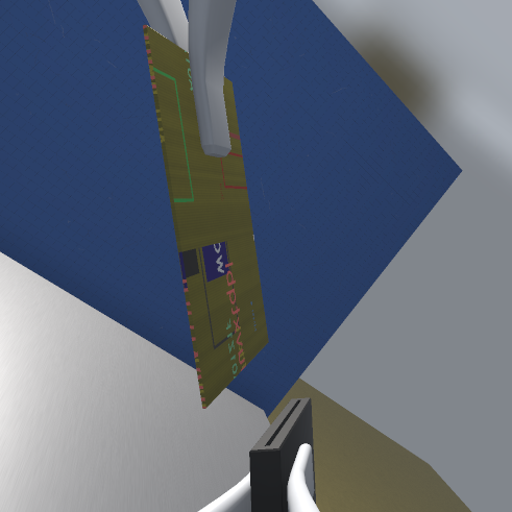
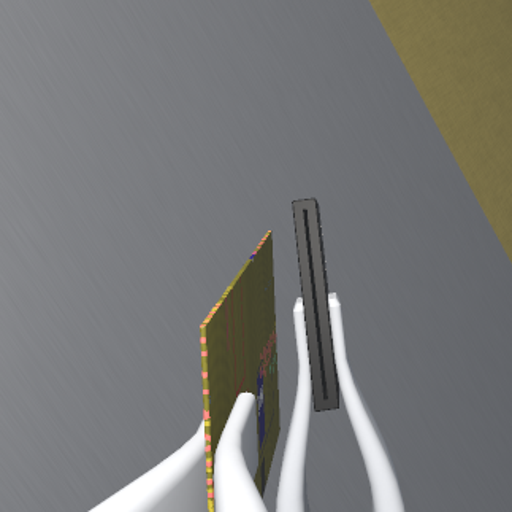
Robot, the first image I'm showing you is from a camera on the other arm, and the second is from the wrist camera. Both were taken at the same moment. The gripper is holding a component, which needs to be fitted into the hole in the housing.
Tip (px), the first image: [241, 369]
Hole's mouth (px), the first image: [286, 418]
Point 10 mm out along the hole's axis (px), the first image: [284, 383]
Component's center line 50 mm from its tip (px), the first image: [215, 193]
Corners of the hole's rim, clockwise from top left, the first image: [297, 400], [301, 400], [270, 444], [265, 444]
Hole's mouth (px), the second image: [315, 302]
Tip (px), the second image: [274, 330]
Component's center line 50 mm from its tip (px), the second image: [245, 404]
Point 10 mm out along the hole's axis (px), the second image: [314, 305]
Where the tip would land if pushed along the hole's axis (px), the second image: [278, 324]
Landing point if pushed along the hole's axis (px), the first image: [243, 425]
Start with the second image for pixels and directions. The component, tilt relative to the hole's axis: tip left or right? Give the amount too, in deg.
Right, 2°
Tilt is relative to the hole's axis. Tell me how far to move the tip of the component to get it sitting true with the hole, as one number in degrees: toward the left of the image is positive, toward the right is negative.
2°
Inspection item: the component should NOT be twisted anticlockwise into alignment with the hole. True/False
False
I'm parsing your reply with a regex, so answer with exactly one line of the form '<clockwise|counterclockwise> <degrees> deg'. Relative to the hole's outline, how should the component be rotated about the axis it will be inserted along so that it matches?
counterclockwise 5 deg
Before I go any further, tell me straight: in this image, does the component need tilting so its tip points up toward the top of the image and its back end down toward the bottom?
No
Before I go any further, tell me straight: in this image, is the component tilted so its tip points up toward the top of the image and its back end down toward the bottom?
Yes
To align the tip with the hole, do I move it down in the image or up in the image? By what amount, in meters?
Up, 0.0061 m
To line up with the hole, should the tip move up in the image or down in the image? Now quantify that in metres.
Up, 0.0061 m
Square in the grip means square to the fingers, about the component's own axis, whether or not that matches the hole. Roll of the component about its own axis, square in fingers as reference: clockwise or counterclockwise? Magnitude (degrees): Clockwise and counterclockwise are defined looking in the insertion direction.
0°
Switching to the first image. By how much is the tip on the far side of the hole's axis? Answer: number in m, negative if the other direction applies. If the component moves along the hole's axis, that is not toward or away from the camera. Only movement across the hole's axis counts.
-0.0022
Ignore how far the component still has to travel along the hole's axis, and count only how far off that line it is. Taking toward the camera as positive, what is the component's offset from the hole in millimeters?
2.2 mm
